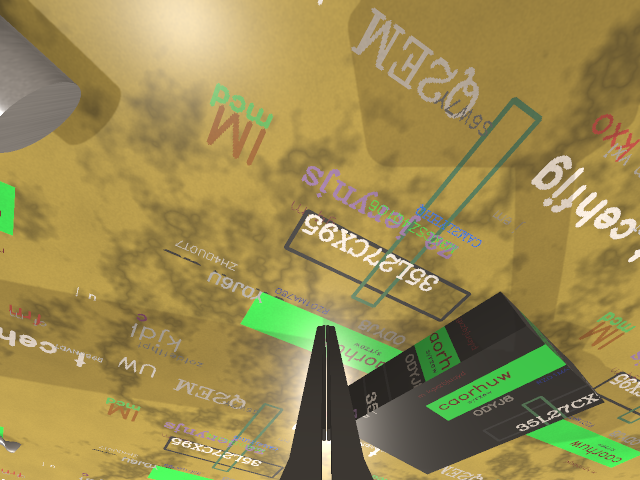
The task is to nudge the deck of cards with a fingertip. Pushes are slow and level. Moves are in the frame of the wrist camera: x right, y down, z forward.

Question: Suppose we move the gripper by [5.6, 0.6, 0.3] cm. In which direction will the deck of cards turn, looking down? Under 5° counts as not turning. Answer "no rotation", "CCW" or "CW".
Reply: CW

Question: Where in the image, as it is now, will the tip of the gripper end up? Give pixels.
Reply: [466, 344]

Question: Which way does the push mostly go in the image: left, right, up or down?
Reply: right

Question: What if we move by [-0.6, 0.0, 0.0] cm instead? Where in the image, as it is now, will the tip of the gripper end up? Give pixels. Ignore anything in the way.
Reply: [311, 330]
